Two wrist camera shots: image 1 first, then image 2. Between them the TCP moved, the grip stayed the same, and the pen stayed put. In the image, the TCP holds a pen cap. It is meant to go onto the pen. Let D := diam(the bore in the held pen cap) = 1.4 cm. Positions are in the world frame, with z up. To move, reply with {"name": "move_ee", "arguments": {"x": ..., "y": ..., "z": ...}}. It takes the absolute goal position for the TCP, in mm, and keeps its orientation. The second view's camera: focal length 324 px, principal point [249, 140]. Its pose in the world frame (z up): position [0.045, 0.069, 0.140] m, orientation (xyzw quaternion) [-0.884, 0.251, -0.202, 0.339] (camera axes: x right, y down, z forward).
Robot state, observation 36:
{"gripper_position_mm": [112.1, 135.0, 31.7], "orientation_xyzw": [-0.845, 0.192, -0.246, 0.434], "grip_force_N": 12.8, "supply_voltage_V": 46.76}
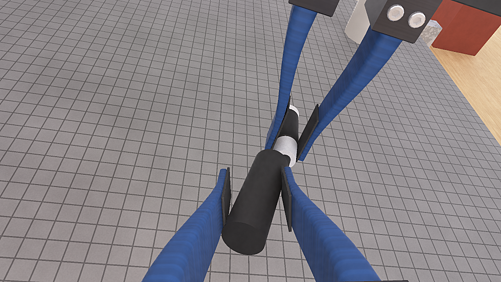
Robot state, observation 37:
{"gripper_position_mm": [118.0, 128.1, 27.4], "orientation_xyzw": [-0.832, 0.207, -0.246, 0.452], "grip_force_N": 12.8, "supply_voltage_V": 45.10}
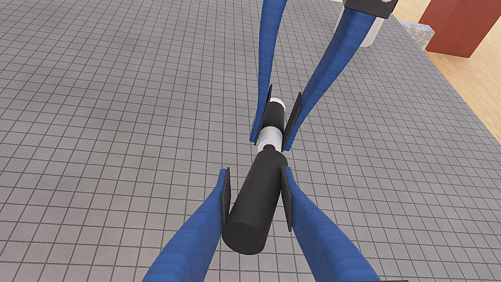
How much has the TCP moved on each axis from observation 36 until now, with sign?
[5.9, -6.9, -4.3]

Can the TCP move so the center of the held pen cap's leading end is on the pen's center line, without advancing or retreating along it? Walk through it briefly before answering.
Now at [118.0, 128.1, 27.4]
Move by [-1.3, 1.1, -0.7]
x: 118.0 - 1.3 = 116.7
y: 128.1 + 1.1 = 129.2
z: 27.4 - 0.7 = 26.7
Final answer: {"name": "move_ee", "arguments": {"x": 116.7, "y": 129.2, "z": 26.7}}
